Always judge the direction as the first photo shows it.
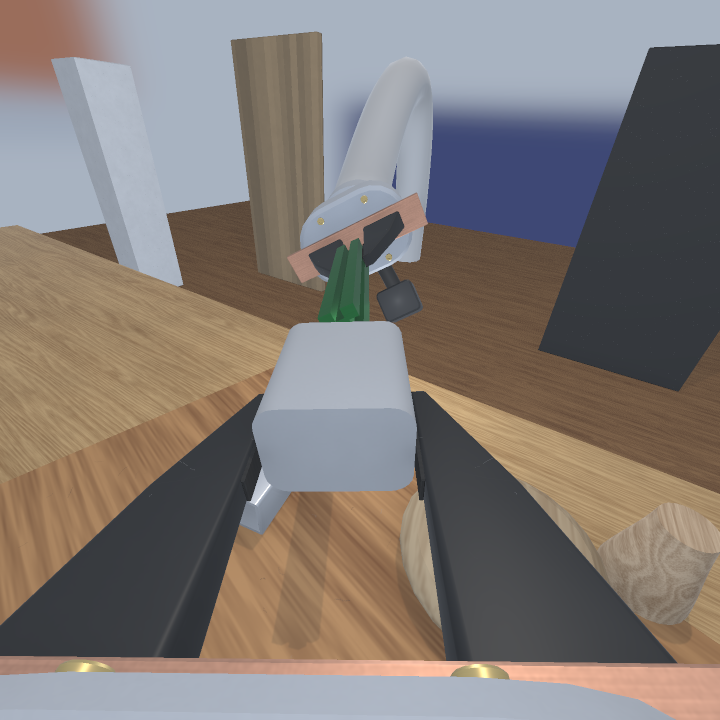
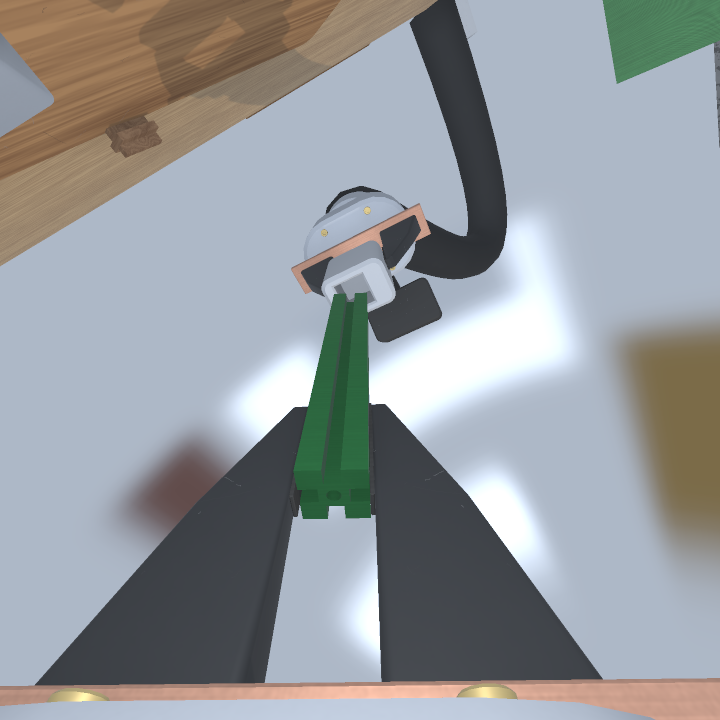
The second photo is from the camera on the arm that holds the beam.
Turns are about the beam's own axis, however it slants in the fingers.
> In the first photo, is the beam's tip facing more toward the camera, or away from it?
Toward
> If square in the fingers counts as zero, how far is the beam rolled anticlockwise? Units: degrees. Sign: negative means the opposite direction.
0
